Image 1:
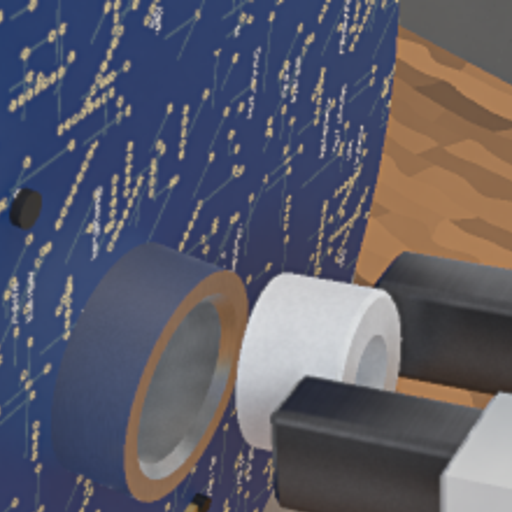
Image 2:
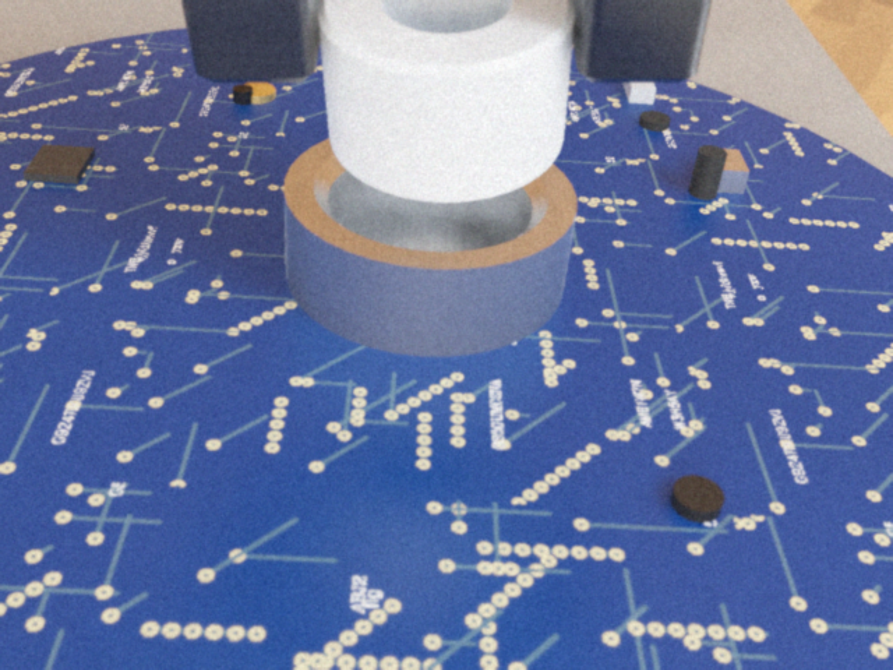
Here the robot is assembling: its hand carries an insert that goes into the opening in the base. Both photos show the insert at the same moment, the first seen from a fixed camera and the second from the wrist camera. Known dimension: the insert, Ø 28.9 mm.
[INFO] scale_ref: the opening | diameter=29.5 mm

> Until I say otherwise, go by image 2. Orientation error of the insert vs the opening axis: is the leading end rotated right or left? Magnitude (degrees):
4° right
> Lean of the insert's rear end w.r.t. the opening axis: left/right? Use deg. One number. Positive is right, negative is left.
-4
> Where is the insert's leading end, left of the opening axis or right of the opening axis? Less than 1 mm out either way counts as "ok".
Right
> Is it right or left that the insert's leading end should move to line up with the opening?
Left
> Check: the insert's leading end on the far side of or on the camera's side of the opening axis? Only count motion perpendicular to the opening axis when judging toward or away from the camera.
Camera's side
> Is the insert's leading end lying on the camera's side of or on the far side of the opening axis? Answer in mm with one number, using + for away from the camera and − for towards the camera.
-12.5
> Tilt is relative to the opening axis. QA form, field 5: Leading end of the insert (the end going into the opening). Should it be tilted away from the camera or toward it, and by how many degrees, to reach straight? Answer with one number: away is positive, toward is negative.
-9°
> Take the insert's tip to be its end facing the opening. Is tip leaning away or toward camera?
away
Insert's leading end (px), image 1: (273, 360)
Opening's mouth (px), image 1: (188, 387)
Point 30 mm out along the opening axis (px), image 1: (345, 450)
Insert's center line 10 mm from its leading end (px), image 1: (329, 371)
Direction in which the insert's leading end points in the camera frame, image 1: [-0.92, -0.21, 0.33]
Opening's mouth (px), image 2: (431, 188)
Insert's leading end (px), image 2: (446, 128)
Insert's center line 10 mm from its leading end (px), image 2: (446, 56)
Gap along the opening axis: 15.4 mm
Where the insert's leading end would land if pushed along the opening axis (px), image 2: (438, 235)
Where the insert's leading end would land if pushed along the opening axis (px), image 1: (191, 328)
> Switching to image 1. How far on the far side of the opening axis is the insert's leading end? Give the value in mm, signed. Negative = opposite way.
-8.5
